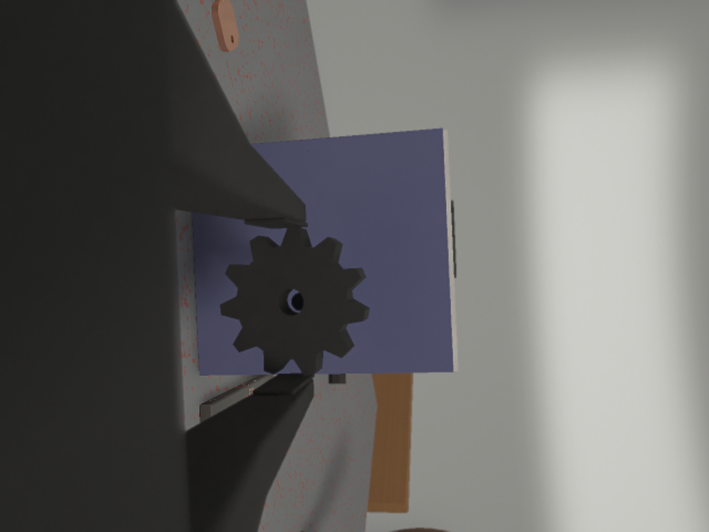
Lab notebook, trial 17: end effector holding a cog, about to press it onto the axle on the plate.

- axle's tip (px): (300, 301)
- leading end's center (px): (299, 300)
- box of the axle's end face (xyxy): [291, 292, 309, 311]
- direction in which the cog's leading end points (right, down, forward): [0.17, 0.00, 0.99]
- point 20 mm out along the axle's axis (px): (278, 307)
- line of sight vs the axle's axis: 15.6°
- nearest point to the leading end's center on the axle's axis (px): (299, 301)
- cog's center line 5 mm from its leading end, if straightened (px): (294, 301)
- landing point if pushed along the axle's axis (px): (300, 300)

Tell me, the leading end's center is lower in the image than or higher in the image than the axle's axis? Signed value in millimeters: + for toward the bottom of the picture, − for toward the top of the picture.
0
